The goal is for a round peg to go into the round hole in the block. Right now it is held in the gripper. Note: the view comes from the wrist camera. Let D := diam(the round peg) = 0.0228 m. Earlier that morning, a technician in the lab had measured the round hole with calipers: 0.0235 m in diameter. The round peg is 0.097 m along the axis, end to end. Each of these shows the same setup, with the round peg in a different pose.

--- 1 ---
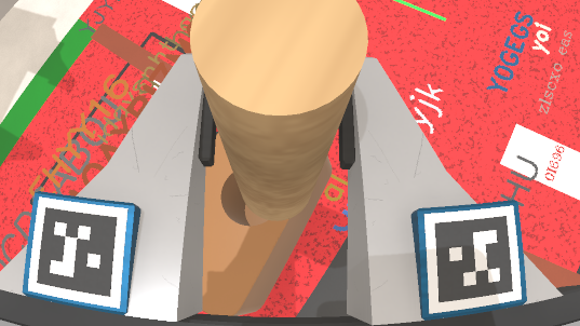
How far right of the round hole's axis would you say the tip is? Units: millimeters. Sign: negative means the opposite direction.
15

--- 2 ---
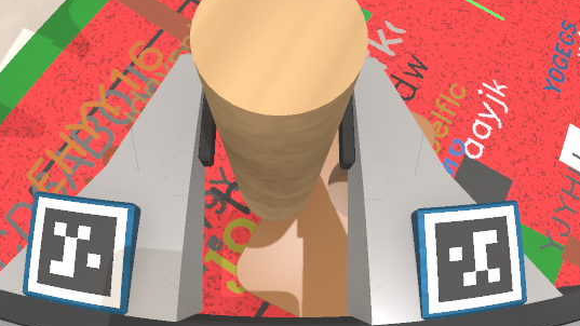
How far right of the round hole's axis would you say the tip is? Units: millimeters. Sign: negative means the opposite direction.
-29

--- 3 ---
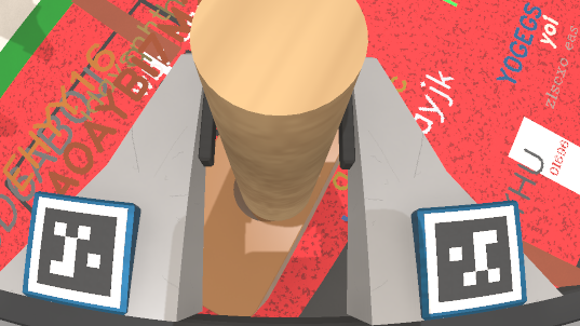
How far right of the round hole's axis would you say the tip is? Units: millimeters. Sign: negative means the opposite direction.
4

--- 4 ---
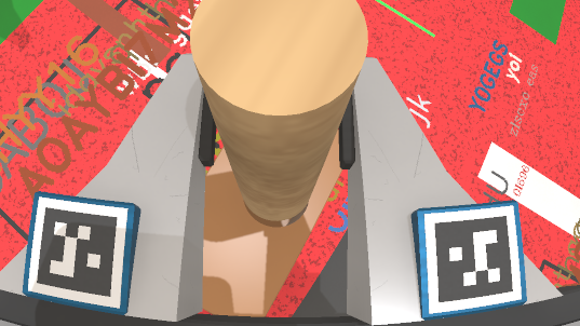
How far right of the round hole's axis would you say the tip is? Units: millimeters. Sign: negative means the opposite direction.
-2

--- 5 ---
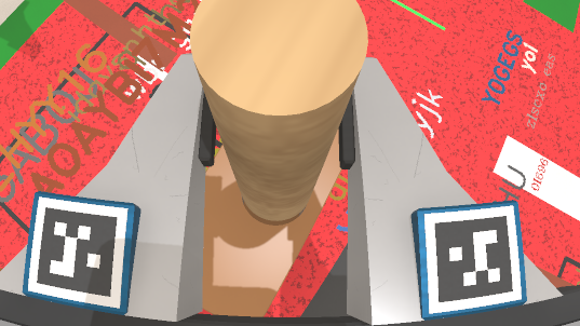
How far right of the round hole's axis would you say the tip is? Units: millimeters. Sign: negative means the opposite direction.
0

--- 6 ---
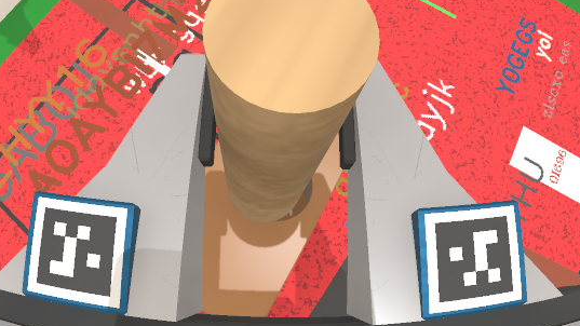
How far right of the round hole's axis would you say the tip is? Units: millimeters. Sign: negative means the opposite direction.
-4

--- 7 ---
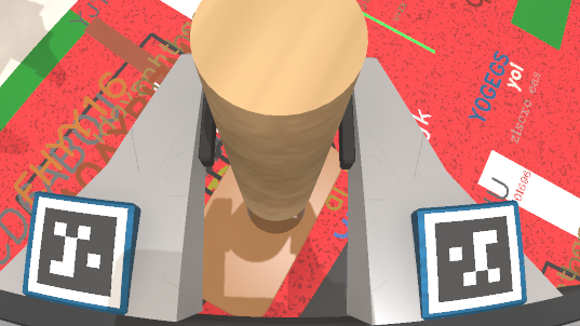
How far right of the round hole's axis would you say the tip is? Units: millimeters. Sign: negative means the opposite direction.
0

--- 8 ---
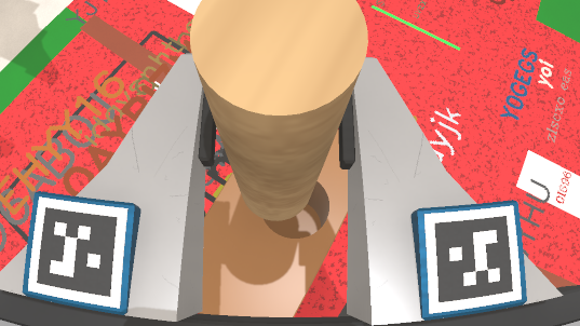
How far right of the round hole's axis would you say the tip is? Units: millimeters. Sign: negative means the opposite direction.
-7
